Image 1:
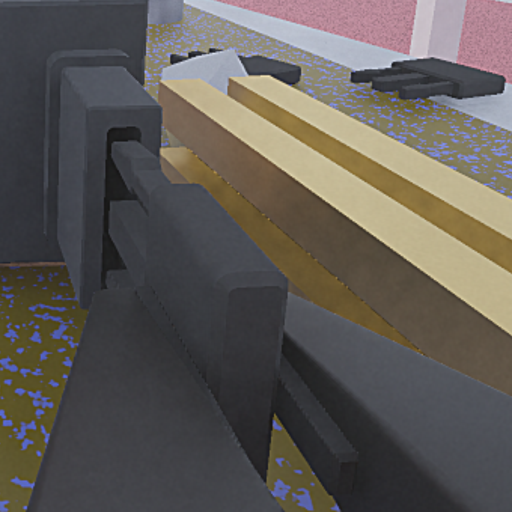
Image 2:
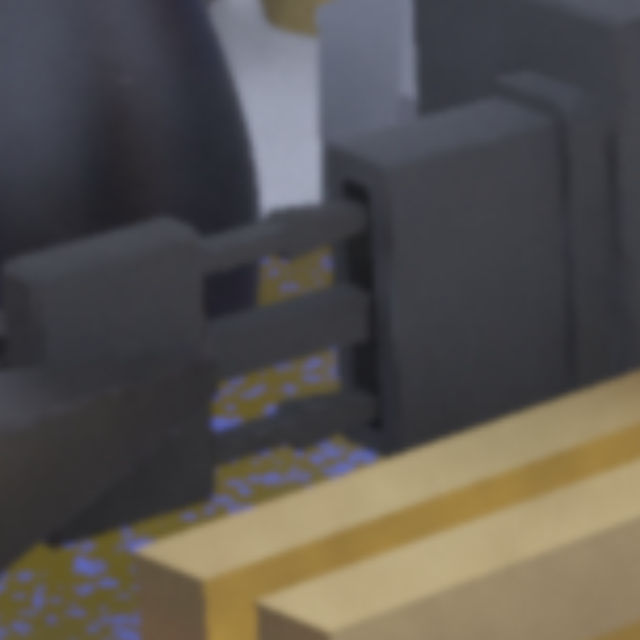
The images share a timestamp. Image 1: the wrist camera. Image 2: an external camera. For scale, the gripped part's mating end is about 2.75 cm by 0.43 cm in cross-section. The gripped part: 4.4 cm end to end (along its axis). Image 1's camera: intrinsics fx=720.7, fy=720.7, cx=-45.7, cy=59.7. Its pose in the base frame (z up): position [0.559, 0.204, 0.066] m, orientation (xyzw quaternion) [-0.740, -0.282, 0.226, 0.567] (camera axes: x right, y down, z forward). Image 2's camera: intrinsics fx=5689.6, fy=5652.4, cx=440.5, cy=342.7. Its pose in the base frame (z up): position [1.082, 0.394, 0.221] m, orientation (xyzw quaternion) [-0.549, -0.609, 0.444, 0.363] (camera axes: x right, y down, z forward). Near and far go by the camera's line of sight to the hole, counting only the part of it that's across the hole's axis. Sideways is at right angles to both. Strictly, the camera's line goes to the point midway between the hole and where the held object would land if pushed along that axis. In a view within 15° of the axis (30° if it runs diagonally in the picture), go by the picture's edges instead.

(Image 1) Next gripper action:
It's lined up and straight, so slide it straight in.
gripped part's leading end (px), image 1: (121, 215)
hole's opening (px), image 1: (120, 212)
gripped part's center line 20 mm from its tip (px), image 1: (163, 285)
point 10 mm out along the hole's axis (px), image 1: (137, 244)
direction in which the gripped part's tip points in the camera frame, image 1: [-0.05, -0.25, 0.97]
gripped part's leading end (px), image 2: (360, 309)
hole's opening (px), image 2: (362, 305)
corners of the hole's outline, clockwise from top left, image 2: (341, 176), (369, 187), (382, 433), (354, 421)
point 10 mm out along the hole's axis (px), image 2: (286, 327)
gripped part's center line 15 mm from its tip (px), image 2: (248, 342)
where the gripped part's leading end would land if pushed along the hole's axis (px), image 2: (363, 308)
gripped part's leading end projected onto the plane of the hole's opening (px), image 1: (121, 214)
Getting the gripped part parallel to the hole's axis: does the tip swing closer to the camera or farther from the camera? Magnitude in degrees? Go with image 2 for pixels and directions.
1.3° closer
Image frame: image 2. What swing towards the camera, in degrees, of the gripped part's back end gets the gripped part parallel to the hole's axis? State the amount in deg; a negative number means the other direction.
-1.3
